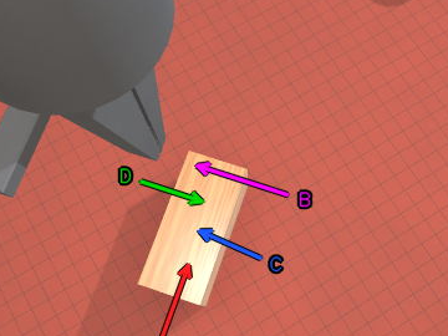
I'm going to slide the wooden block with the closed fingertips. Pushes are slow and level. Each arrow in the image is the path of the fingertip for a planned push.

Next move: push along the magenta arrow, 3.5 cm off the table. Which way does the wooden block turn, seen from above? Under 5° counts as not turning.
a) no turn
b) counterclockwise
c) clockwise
b

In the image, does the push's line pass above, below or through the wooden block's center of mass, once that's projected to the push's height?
Above it

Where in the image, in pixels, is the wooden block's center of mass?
[197, 230]

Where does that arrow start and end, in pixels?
From [287, 194] to [197, 165]
